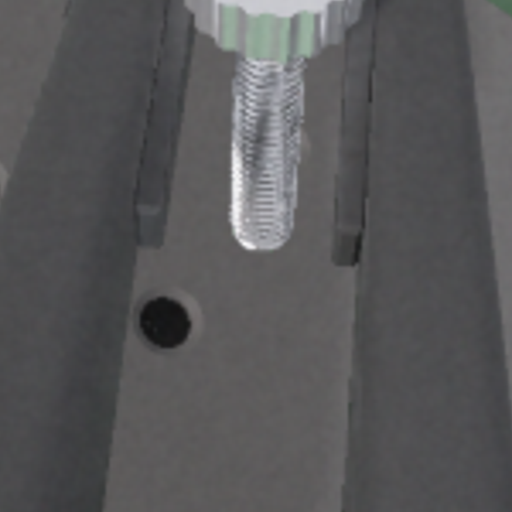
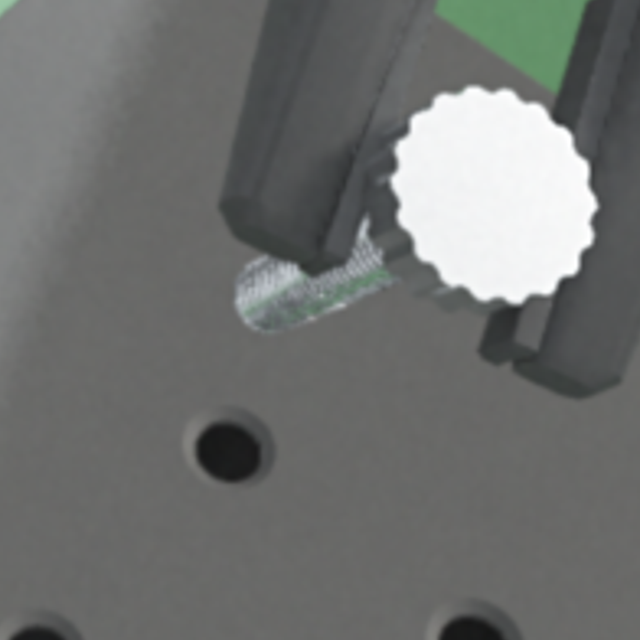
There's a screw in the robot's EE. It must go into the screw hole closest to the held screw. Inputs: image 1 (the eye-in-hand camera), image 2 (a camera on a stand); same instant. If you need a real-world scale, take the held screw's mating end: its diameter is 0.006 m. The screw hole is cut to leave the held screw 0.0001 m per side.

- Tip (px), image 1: (261, 226)
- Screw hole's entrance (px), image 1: (167, 320)
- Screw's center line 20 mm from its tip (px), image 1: (267, 107)
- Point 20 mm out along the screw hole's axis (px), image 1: (219, 283)
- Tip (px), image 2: (266, 297)
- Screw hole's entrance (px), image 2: (229, 447)
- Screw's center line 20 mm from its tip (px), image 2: (365, 252)
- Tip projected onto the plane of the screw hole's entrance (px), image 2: (220, 474)
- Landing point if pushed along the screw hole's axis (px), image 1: (171, 297)
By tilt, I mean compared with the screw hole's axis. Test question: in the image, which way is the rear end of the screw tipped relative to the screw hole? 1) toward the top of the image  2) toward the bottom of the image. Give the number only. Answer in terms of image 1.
1
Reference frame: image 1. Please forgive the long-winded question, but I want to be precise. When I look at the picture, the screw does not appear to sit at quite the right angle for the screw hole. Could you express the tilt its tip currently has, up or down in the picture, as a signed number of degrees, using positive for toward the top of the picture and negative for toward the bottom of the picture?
-15°
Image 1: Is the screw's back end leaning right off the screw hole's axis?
No
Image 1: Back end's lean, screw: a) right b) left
b
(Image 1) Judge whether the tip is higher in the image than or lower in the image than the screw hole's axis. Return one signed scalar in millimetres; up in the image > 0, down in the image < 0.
2.9
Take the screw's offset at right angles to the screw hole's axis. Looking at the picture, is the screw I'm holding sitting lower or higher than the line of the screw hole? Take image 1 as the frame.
higher
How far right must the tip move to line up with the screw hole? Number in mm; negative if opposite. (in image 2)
0.2
